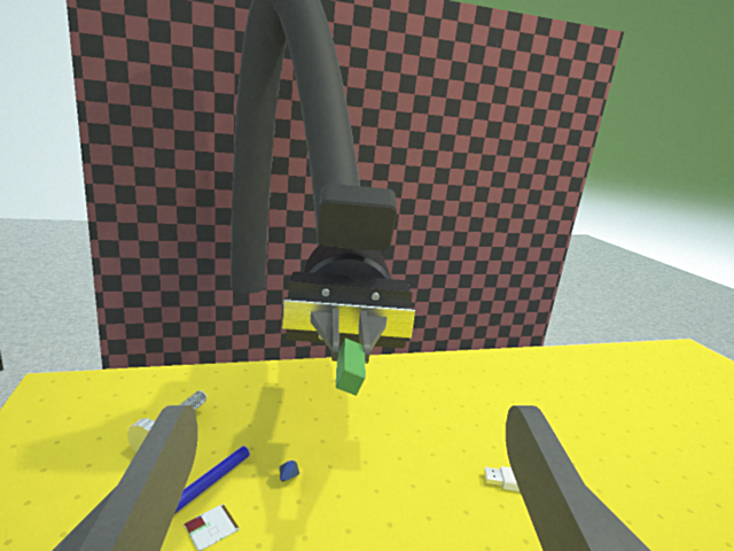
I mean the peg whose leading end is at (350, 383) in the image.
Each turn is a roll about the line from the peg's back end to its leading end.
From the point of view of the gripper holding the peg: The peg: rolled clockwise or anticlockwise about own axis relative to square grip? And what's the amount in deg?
18 degrees anticlockwise
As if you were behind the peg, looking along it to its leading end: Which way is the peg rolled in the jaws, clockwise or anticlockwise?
anticlockwise
